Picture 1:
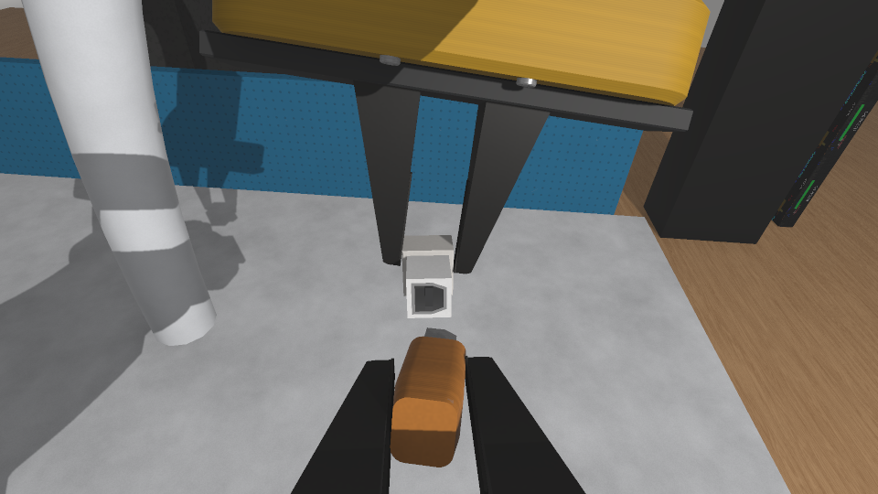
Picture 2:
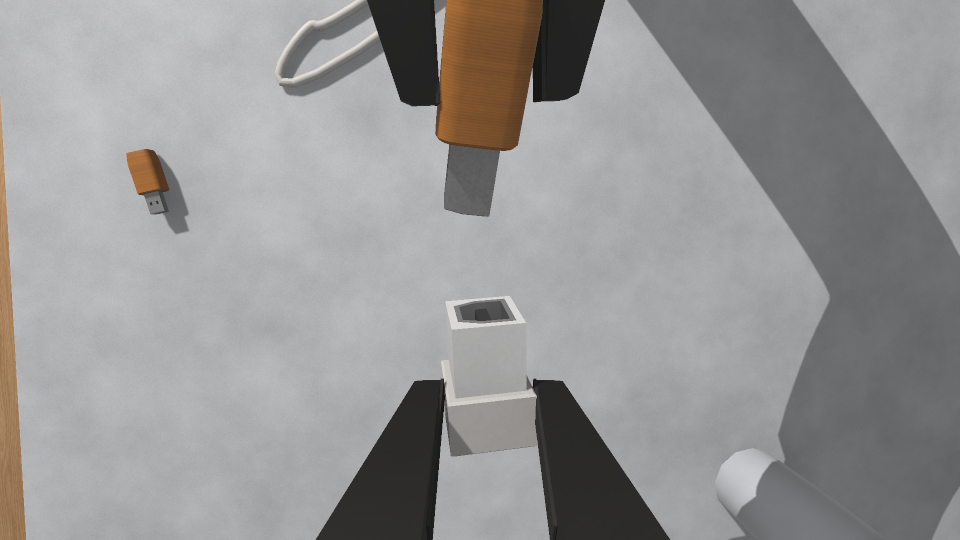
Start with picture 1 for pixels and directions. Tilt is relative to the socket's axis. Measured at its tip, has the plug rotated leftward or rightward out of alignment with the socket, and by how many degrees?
Rightward, 7°
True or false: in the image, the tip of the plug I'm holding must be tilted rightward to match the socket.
False
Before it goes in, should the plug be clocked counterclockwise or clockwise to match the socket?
counterclockwise
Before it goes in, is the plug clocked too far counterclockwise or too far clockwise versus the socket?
clockwise
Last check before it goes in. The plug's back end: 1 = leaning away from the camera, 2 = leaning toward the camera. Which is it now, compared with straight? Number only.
2
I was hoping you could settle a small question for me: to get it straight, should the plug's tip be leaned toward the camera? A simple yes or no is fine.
Yes
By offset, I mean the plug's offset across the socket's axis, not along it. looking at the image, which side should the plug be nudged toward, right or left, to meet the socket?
left
